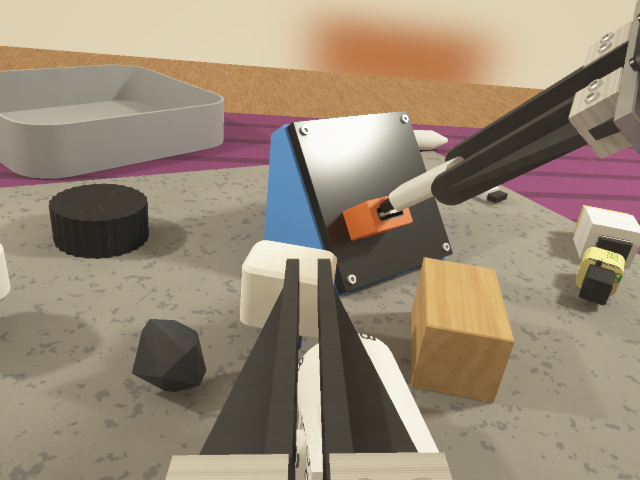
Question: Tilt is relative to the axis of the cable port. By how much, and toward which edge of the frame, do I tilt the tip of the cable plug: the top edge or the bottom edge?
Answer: 3° toward the top edge
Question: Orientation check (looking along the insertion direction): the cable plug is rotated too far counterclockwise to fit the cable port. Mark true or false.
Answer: True
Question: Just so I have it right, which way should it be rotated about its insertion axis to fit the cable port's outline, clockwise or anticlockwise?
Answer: Clockwise
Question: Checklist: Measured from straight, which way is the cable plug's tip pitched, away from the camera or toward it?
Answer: The tip is pitched 5° toward the camera.
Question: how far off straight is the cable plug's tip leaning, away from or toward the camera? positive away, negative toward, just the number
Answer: -5°
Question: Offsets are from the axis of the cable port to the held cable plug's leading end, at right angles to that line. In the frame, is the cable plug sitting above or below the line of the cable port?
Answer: Above
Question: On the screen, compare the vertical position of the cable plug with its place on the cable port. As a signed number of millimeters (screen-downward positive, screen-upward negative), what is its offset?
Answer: -4 mm
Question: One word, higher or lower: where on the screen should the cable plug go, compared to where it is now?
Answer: lower
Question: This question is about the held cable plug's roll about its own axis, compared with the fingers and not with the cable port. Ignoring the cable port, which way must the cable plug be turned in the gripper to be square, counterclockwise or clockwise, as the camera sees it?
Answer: It must be turned counterclockwise in the gripper.
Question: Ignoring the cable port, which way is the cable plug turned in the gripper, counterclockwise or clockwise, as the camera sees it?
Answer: It's turned clockwise in the gripper.
